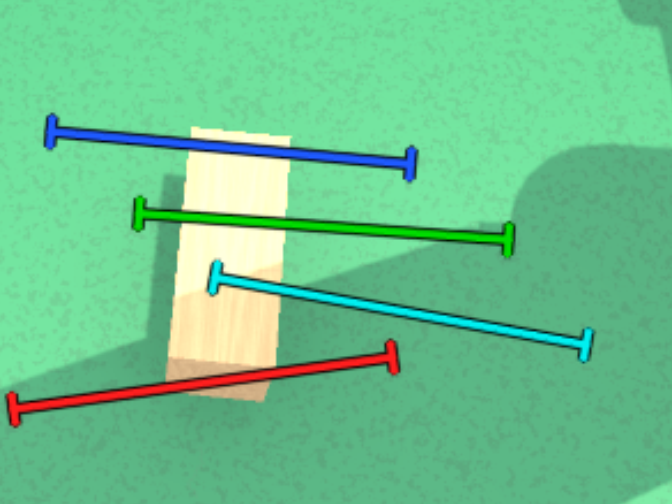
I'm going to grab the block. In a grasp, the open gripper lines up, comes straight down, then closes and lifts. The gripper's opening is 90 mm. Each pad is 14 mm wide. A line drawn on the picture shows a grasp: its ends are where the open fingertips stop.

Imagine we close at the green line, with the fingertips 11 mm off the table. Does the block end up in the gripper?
Yes.
